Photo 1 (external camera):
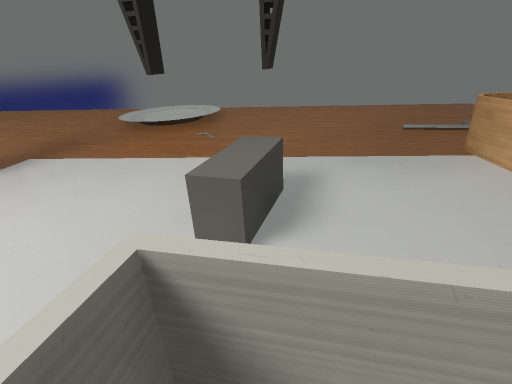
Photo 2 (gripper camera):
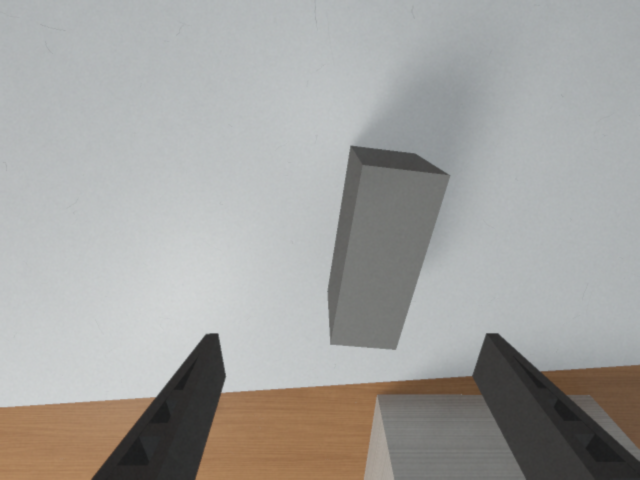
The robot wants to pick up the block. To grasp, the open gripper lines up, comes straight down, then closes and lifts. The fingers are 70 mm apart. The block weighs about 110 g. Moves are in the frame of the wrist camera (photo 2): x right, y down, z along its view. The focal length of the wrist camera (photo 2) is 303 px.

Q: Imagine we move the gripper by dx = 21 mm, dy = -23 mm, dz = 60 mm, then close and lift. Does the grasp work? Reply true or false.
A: true
